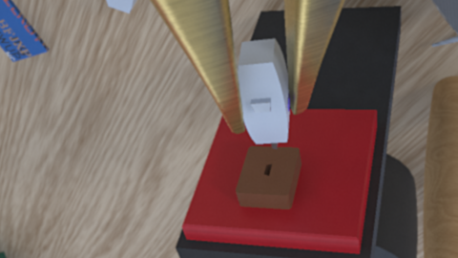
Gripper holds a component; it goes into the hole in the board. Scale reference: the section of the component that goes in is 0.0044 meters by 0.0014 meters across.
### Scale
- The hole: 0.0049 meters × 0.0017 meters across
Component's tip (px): (275, 144)
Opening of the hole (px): (267, 169)
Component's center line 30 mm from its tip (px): (257, 54)
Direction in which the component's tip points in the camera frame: [0.20, 0.63, 0.75]
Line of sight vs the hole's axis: 44°
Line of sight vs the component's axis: 45°
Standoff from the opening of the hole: 10 mm
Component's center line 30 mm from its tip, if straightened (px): (257, 53)
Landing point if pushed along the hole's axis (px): (280, 169)
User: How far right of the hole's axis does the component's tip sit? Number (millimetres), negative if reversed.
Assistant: 3
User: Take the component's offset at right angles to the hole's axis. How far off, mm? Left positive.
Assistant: -3 mm
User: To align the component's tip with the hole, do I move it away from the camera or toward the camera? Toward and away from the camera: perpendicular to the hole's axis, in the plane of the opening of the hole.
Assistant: Away
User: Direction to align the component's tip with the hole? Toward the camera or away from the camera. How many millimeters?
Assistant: Away, 1 mm
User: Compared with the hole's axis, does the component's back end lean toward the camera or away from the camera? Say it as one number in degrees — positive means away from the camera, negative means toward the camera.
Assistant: -1
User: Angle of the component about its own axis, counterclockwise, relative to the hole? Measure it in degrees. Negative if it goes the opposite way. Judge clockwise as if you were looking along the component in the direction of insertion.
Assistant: 8
